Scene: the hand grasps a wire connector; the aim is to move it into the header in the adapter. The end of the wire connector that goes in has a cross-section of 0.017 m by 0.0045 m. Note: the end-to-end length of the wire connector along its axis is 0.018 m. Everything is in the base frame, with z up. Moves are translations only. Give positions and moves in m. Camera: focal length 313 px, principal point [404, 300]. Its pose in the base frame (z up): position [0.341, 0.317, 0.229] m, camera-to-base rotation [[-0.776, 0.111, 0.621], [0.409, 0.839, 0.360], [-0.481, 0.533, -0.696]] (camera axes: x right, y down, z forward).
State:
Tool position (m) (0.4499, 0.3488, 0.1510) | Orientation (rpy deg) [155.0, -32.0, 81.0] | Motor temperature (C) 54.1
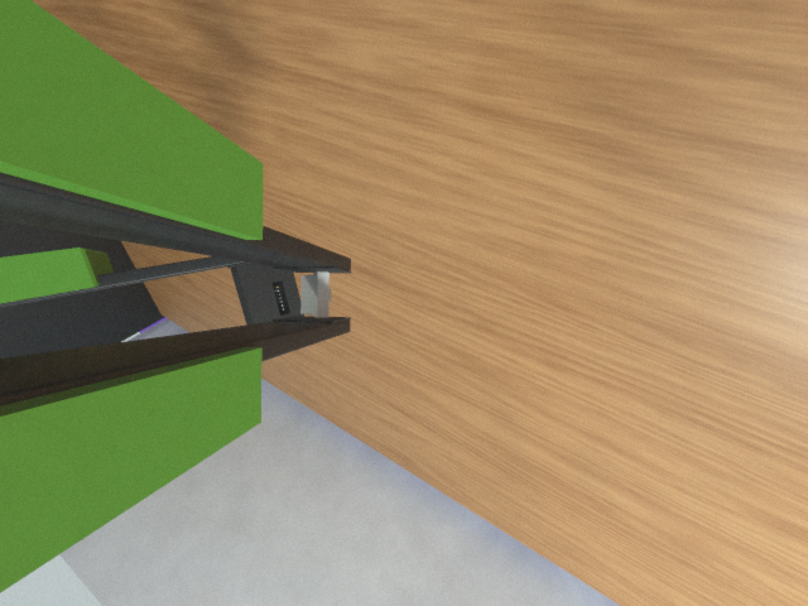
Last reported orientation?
[155.0, -32.0, 81.0]
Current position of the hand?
(0.4499, 0.3488, 0.1510)
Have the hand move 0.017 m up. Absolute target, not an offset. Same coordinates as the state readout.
(0.4499, 0.3488, 0.1680)
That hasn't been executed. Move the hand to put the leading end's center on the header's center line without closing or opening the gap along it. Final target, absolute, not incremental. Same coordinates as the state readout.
(0.4506, 0.3501, 0.1535)
